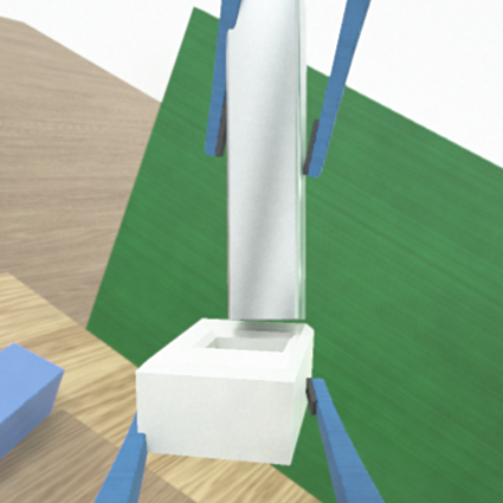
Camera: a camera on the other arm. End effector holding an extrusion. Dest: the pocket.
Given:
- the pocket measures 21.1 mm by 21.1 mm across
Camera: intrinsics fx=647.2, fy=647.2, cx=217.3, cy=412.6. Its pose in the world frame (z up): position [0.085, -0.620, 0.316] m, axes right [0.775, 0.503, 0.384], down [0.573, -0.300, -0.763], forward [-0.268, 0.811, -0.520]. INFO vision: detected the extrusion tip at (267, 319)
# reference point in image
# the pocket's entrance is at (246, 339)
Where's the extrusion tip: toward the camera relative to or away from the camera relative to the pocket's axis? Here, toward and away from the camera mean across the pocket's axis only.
Away
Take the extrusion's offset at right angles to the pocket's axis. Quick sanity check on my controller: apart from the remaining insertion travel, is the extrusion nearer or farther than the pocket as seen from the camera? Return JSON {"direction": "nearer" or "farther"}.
{"direction": "farther"}
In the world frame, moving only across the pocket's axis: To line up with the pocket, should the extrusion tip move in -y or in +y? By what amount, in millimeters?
-y, 16.3 mm
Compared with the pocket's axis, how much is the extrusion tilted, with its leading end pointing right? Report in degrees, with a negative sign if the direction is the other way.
2
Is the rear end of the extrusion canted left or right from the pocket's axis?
Left
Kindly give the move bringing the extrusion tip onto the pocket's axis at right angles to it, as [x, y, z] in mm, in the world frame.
[1.3, -16.3, 1.1]
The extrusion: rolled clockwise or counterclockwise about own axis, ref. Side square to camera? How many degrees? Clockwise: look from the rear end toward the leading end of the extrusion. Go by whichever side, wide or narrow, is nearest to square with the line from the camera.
Clockwise, 8 degrees
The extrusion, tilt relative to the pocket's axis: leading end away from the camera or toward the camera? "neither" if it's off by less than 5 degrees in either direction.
Toward
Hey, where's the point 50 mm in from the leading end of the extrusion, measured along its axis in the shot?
(267, 139)
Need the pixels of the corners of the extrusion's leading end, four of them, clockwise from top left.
(227, 319), (299, 318), (305, 319), (240, 320)
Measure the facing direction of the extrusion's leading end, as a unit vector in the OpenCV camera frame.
[0.01, 0.99, 0.13]
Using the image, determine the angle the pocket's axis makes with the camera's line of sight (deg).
78 degrees
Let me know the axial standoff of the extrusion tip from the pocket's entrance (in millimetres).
2.9 mm
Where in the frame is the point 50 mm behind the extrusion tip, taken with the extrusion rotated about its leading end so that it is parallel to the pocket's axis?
(273, 132)
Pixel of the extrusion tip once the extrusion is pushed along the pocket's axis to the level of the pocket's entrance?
(267, 329)
